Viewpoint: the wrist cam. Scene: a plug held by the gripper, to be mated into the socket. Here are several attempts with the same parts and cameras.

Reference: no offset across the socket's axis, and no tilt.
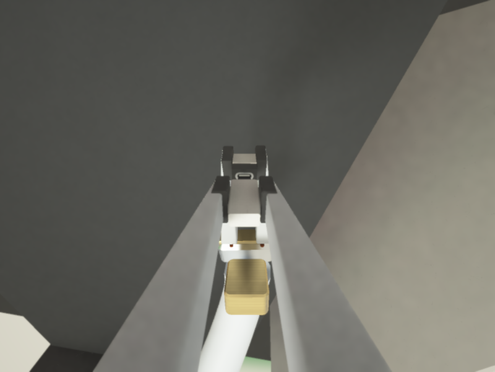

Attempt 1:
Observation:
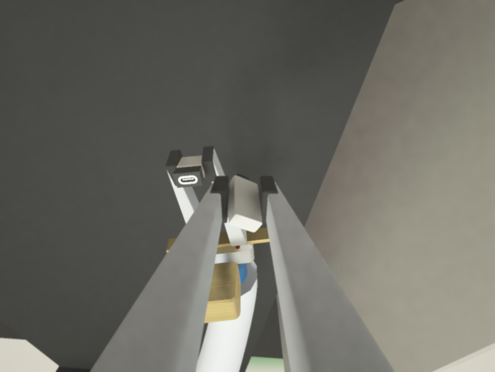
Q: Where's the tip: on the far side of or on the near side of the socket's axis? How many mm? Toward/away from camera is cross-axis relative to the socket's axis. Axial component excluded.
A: Near side, 8 mm
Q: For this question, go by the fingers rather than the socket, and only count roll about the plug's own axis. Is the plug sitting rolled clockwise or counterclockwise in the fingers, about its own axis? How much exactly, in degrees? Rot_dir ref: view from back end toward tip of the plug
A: Clockwise, 28.6°
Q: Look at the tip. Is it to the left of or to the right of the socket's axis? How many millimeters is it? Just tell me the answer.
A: Right, 32 mm
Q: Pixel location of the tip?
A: (242,177)
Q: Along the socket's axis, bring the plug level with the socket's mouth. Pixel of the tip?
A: (242,176)
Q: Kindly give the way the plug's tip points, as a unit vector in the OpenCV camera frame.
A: [-0.06, -0.62, 0.78]
